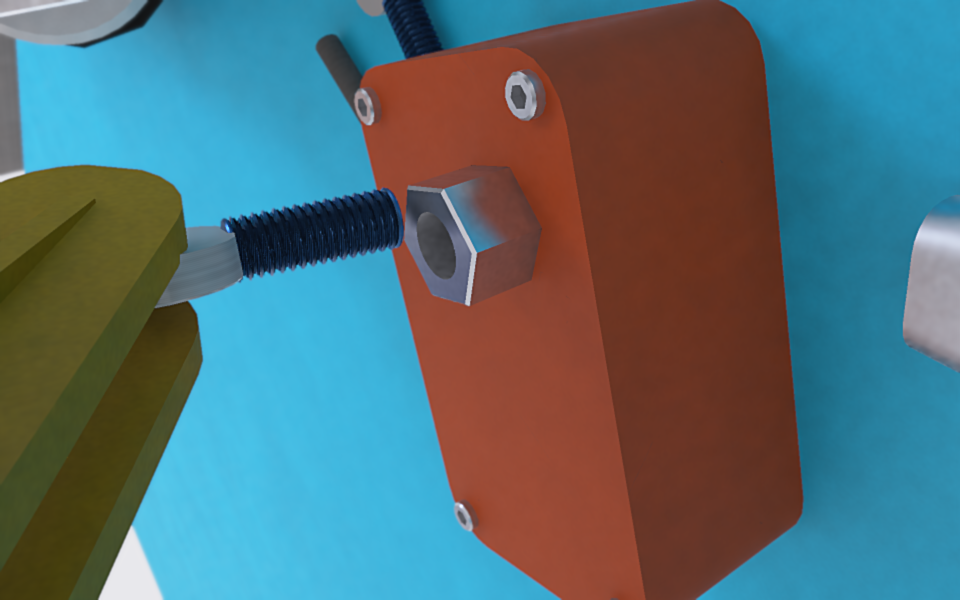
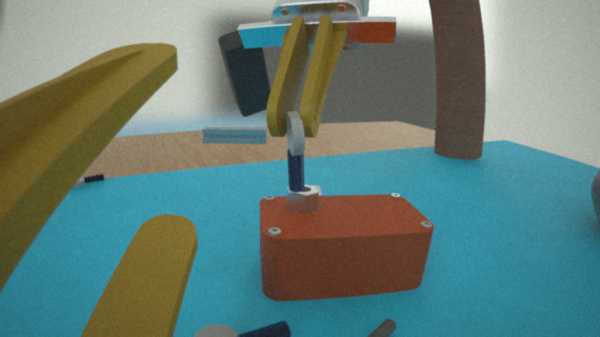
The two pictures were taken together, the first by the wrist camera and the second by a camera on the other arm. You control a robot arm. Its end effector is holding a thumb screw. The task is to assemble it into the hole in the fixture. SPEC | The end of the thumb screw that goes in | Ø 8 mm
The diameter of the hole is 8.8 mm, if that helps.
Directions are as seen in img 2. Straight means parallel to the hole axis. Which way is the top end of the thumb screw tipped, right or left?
It's tipped left.
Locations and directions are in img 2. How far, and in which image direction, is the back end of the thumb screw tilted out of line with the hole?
4° to the left
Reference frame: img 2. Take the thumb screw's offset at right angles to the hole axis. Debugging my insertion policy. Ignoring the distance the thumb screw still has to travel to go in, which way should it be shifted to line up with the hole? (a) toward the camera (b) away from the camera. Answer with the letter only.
b
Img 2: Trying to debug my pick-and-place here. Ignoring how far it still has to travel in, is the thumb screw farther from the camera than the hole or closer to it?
Closer
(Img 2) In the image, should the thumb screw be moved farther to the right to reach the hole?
Yes
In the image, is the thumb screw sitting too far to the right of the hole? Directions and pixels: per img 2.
No
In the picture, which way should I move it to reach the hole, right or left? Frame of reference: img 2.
right
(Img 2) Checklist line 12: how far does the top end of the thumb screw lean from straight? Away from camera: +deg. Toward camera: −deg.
-9°
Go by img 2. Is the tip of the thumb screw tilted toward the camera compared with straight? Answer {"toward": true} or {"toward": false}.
{"toward": false}
